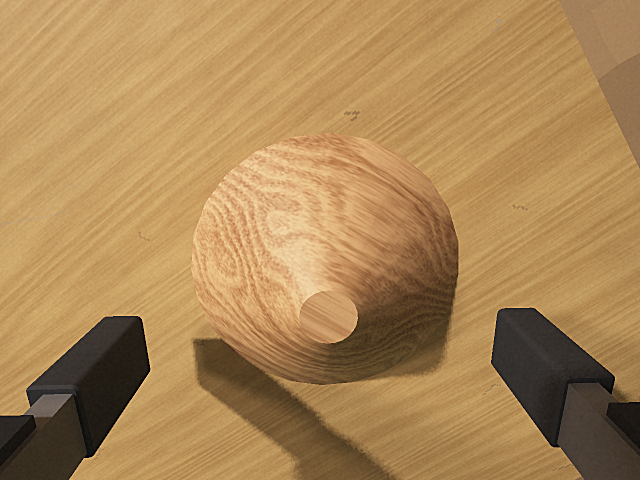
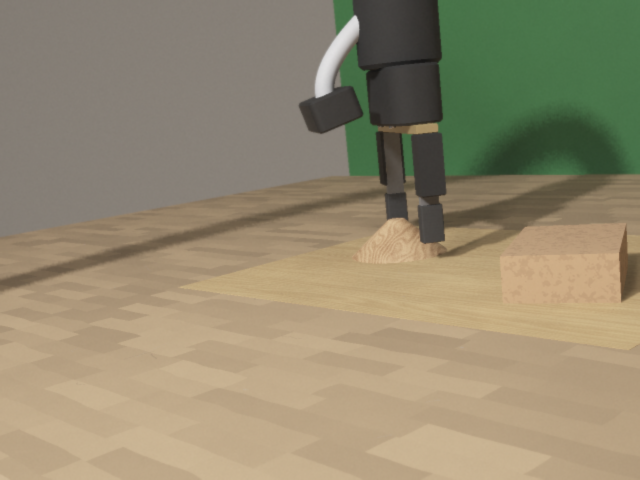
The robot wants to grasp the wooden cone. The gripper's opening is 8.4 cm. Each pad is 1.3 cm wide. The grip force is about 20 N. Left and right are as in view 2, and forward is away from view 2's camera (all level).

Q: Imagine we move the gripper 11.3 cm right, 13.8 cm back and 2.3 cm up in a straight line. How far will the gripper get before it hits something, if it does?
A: About 6.8 cm
